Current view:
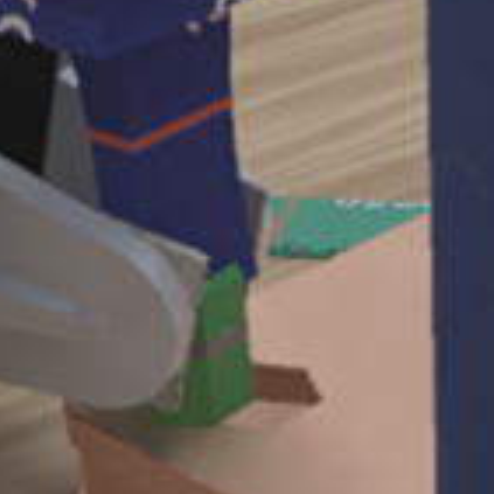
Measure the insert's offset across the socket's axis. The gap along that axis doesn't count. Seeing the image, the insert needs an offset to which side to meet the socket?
The right
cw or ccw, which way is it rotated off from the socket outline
ccw
